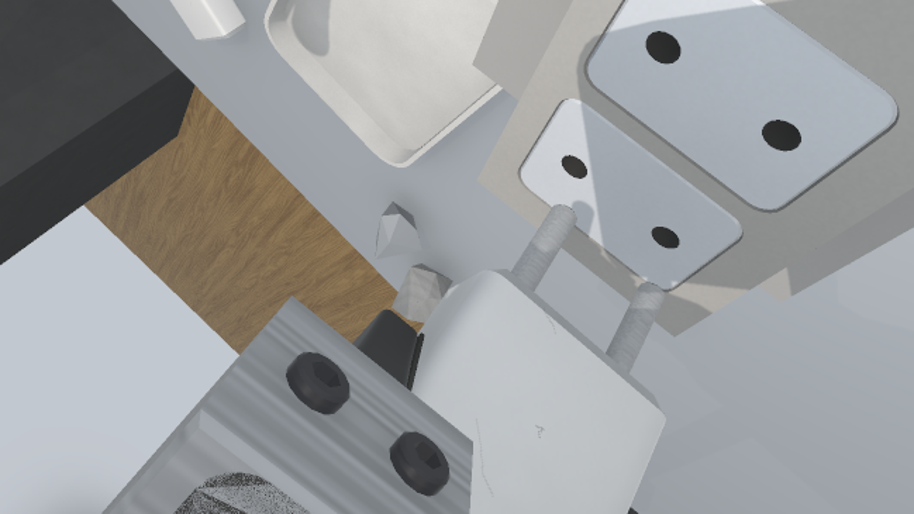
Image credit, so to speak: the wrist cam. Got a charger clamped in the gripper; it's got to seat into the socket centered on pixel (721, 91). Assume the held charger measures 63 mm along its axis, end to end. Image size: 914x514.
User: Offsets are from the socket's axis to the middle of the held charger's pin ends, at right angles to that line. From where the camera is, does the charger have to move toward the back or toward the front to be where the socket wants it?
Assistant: front
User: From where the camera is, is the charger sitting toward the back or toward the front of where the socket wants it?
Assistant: back
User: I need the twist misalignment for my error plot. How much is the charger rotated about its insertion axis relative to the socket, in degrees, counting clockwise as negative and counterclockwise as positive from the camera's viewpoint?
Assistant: -13°
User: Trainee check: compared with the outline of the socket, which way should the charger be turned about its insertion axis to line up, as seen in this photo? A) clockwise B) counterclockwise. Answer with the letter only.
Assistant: B
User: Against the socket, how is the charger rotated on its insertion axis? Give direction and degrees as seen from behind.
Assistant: Clockwise 13°
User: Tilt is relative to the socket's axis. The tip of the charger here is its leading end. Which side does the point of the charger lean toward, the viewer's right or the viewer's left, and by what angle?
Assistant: The viewer's left, 5°
